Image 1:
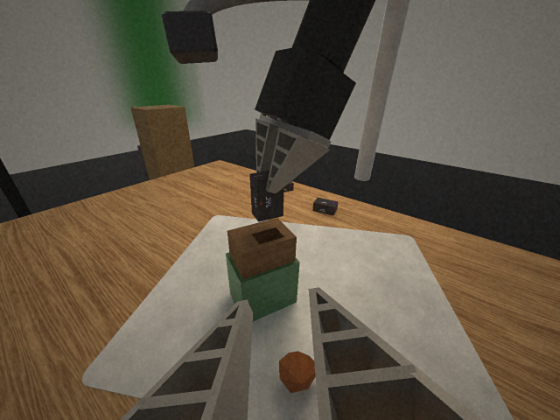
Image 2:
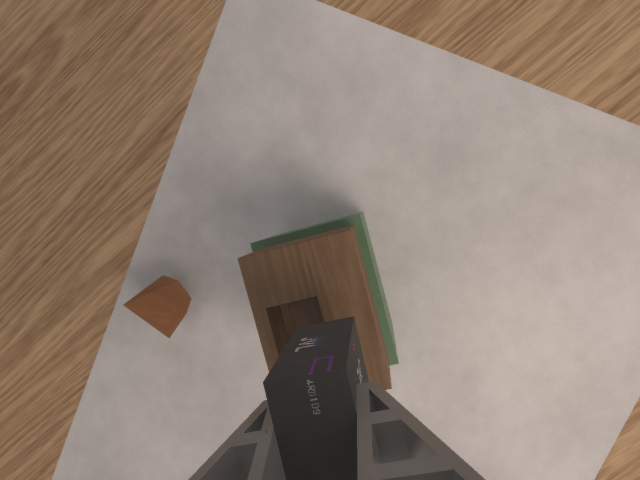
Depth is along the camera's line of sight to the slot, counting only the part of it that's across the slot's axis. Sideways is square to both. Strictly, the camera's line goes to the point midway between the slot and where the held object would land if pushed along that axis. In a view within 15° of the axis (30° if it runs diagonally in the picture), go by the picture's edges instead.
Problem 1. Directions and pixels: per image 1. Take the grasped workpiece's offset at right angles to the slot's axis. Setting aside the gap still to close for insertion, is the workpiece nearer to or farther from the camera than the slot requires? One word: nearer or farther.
farther
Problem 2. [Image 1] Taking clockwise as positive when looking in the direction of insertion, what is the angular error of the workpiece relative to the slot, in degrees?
2°
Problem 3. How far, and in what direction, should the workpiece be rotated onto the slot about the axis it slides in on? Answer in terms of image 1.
2 degrees counterclockwise
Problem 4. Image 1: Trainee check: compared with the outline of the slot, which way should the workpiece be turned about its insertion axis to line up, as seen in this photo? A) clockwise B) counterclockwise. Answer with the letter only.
B
